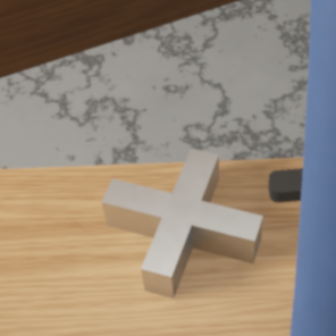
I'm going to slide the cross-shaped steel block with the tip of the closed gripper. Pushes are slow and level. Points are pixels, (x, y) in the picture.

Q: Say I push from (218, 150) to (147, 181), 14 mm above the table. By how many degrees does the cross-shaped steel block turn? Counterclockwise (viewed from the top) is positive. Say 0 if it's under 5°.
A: 28
